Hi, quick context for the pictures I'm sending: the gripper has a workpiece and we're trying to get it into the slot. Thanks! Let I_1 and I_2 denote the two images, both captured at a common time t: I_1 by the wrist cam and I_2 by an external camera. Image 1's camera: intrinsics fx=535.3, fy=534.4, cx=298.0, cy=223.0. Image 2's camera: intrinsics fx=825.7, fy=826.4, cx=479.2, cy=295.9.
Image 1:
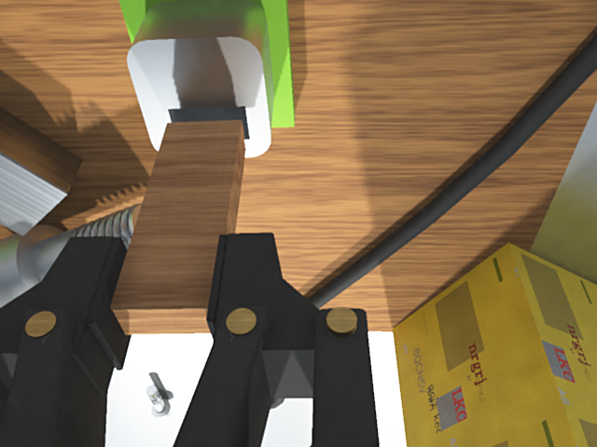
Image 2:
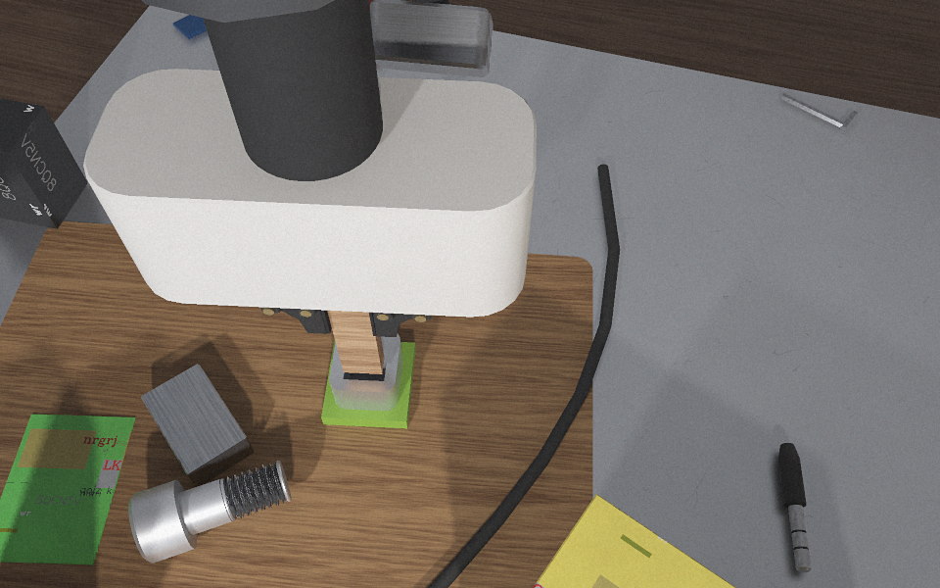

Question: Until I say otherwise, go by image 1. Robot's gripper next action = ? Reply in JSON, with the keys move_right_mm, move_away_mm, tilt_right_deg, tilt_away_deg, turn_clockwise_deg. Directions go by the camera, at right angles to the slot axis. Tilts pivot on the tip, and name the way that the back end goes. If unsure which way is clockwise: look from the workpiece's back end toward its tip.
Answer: {"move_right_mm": 0.0, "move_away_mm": 0.3, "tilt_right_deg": 0, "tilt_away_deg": 0, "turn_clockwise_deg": 0}

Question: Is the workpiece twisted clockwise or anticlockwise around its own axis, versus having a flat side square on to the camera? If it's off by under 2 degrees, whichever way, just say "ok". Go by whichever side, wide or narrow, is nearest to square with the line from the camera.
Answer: Anticlockwise
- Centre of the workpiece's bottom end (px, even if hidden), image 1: [207, 135]
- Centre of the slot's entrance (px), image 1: [209, 124]
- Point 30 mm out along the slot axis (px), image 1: [191, 208]
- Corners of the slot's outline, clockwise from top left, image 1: [167, 108], [245, 106], [250, 139], [176, 141]
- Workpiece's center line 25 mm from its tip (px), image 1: [192, 207]
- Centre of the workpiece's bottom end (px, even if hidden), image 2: [364, 365]
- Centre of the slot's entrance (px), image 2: [364, 370]
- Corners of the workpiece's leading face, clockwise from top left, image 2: [347, 356], [383, 358], [381, 373], [344, 372]
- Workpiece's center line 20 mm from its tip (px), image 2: [359, 343]
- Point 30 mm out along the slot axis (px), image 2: [357, 337]
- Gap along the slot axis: 4.7 mm
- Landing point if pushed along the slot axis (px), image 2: [365, 370]
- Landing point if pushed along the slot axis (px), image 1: [210, 123]

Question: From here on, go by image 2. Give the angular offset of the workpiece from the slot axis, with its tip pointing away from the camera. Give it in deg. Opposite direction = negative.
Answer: 0
